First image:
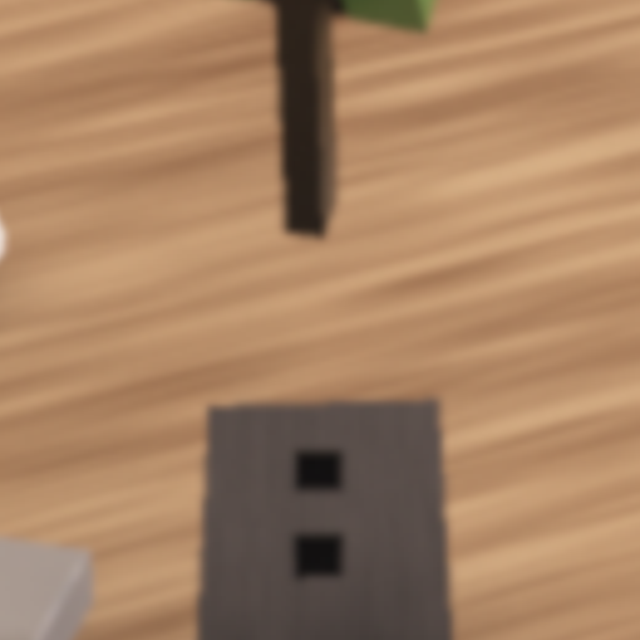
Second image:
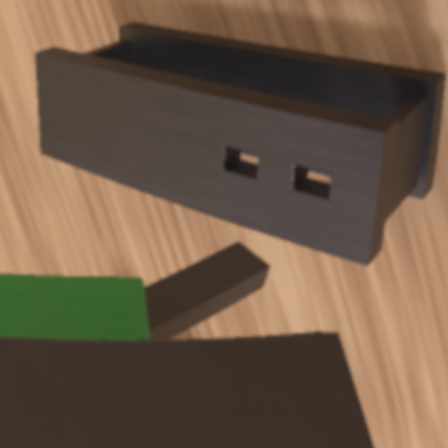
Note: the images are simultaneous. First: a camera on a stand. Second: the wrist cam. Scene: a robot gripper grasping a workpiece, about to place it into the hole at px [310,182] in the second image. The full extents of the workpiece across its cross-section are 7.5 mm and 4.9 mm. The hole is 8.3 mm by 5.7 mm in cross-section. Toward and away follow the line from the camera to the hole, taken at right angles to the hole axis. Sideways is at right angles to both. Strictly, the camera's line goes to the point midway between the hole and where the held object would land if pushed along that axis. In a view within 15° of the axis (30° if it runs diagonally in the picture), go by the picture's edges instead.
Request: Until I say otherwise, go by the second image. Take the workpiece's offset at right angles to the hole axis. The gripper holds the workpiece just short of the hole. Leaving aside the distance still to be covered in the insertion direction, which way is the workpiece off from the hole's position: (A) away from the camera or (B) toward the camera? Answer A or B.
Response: B
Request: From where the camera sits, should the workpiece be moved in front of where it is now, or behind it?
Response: behind
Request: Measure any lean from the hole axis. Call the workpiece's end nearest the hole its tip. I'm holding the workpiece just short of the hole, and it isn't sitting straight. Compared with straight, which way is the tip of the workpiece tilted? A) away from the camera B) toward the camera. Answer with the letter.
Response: B
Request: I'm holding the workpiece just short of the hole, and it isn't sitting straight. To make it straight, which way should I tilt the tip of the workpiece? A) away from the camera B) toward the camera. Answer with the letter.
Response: A
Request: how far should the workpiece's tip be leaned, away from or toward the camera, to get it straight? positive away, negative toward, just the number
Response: +7°
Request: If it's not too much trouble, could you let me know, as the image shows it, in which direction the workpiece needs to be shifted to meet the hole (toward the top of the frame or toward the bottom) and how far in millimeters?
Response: Toward the top of the frame, 4.7 mm
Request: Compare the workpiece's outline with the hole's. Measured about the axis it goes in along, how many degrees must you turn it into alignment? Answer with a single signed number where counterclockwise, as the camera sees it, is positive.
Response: +13 degrees
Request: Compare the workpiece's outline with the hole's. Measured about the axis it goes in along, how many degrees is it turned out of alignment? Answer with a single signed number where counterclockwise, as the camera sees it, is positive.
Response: -13 degrees
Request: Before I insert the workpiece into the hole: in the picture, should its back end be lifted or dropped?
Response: Dropped
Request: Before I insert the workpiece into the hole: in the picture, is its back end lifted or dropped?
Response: Lifted
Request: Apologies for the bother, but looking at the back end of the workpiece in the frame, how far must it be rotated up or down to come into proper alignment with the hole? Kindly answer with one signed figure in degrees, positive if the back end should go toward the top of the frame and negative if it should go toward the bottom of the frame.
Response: -8°
